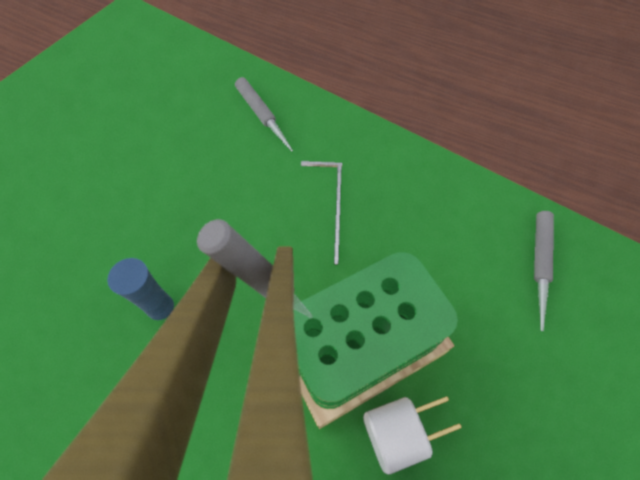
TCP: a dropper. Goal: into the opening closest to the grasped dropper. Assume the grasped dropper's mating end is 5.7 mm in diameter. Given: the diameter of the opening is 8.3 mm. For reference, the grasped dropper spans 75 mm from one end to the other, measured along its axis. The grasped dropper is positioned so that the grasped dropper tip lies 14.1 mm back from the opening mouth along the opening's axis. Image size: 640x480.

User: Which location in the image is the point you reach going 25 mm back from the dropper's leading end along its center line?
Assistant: (287, 297)
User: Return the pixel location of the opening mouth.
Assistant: (313, 327)
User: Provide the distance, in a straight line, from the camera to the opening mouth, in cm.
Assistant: 18.5 cm
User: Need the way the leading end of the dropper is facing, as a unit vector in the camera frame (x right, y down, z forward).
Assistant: [0.31, 0.43, 0.85]
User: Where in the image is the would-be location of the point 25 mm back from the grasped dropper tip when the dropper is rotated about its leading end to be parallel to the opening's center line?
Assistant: (310, 295)
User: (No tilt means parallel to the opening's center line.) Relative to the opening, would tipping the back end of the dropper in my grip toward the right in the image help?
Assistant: Yes
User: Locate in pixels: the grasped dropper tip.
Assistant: (311, 316)
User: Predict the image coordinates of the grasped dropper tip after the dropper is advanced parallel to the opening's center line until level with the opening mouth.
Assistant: (312, 326)
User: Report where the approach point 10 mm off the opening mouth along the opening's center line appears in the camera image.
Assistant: (312, 320)
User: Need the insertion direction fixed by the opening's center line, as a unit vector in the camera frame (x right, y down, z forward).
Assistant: [0.00, 0.46, 0.89]
